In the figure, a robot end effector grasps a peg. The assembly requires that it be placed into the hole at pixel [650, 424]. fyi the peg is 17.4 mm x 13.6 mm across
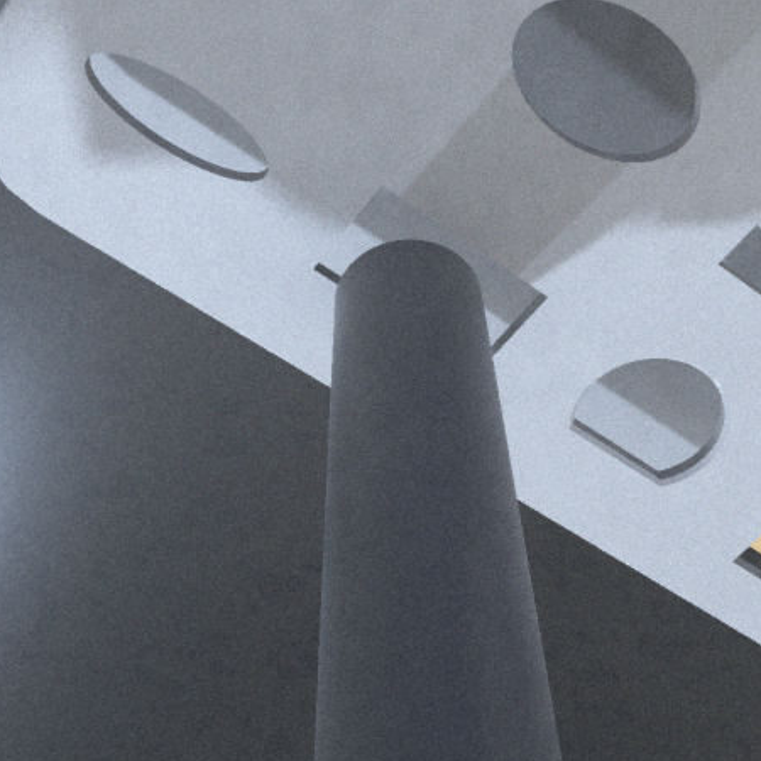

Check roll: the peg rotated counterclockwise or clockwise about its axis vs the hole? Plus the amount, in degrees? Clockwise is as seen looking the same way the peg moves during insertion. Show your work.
Across its leading end, its midline runs from (340, 303) to (475, 296)
Matched to the hole, that would run from (353, 266) to (461, 332)
So it's rolled about 39° counterclockwise
=> counterclockwise, 39°
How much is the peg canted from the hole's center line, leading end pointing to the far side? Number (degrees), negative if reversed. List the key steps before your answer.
Leading end at (408, 300)
50 mm back along its center line: (430, 657)
If it were straight, that would be at (418, 643)
The difference has a component of 16.4 px to the far side
At about 9.52 px/mm, that's 16.4 / 9.52 = 1.7 mm
Its tail end leans asin(1.7 / 50) = 2° that way, so its leading end points to the near side
=> -2
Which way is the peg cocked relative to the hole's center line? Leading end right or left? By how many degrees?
left, 1°
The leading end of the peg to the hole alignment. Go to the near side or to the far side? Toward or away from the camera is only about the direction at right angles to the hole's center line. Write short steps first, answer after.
Leading end at (408, 300), hole at (650, 424)
Gap along the axis ≈ 1.4 mm
Pushed straight in, it lands at (408, 294)
Its miss has a component of 174.1 px to the near side
Scale that way ≈ 6.73 px/mm
Offset = 174.1 / 6.73 = 25.9 mm
=> far side
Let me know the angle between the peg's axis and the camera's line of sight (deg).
33°
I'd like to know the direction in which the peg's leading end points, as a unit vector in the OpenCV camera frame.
[-0.05, -0.44, 0.90]
